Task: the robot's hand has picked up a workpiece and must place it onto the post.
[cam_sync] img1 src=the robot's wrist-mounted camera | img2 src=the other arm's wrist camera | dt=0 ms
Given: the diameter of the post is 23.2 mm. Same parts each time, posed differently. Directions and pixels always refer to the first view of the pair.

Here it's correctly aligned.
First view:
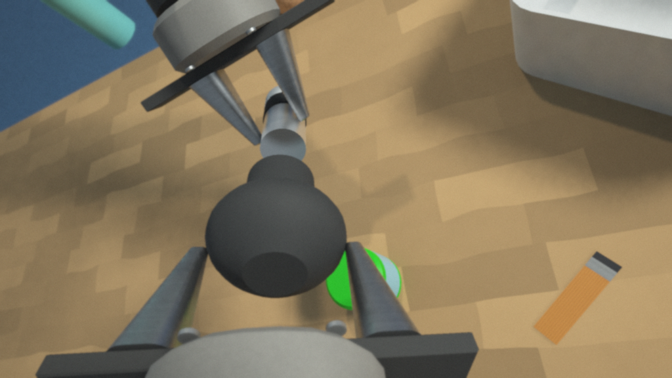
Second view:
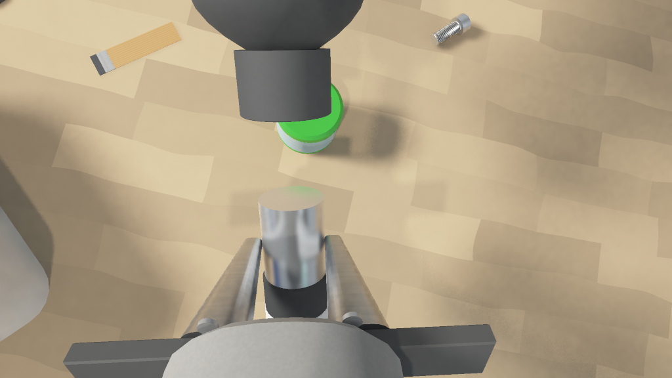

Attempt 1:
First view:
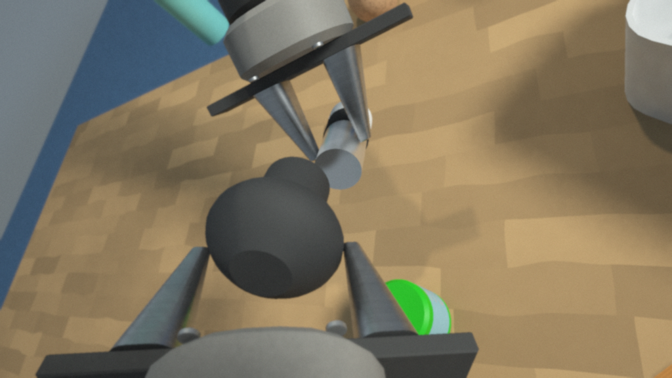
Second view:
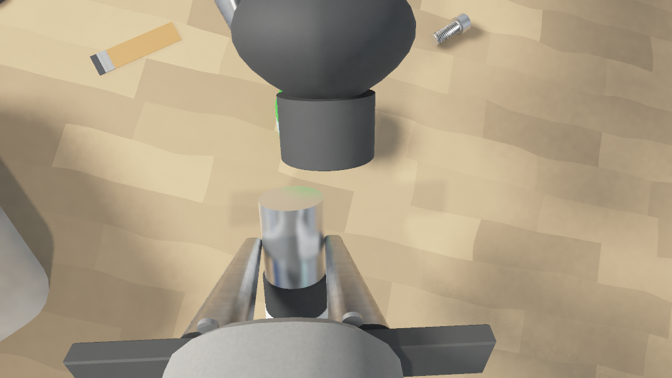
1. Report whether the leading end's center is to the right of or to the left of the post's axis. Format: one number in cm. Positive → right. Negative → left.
-1.5
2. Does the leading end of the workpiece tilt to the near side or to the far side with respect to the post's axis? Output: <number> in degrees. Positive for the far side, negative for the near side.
1
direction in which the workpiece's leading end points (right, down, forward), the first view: [0.14, -0.56, 0.82]

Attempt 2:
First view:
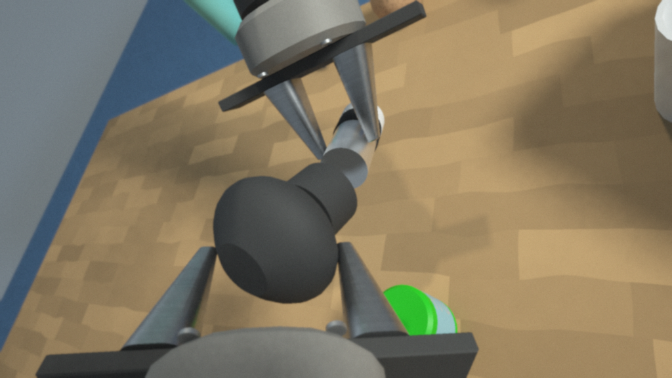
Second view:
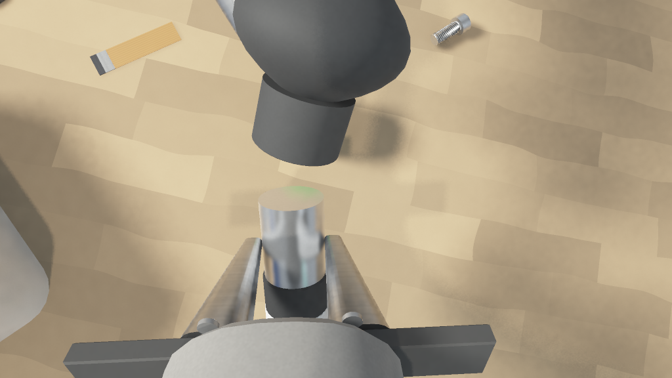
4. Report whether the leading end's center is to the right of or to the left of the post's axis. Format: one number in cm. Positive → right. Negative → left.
-0.3
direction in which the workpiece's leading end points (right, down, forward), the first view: [0.52, -0.47, 0.71]

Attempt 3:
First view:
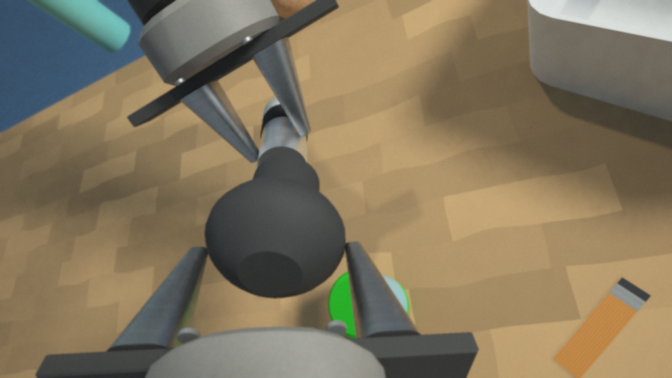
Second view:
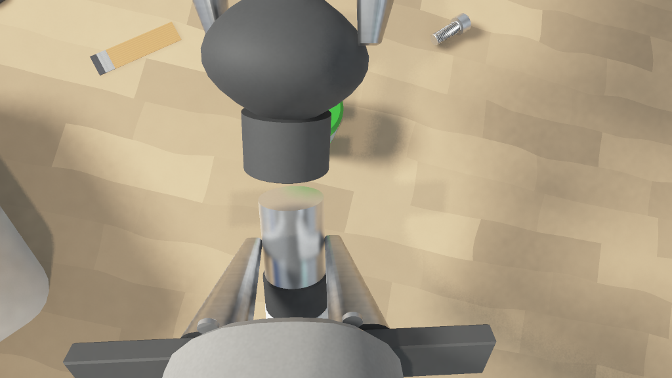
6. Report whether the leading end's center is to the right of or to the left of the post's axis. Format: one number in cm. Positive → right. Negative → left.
0.2
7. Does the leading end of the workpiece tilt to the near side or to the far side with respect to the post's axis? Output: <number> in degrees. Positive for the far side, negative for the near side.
0
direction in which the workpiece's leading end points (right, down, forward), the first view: [0.00, -0.58, 0.82]

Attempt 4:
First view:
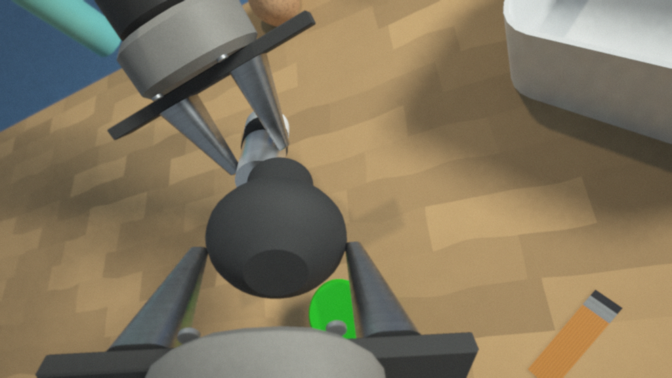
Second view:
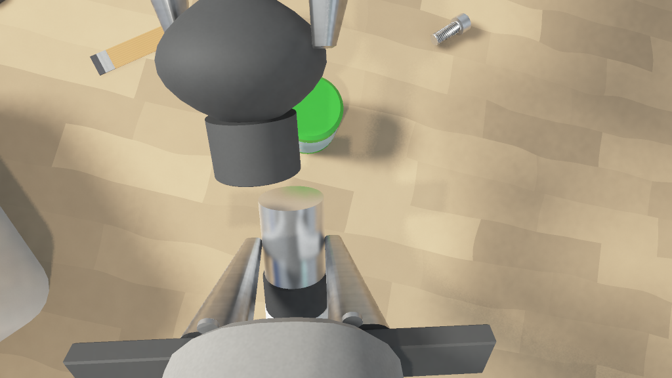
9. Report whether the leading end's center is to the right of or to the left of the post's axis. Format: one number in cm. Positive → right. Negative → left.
0.9
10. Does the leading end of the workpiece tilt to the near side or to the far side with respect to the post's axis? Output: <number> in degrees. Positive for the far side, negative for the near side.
3
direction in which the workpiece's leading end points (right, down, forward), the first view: [-0.09, -0.55, 0.83]
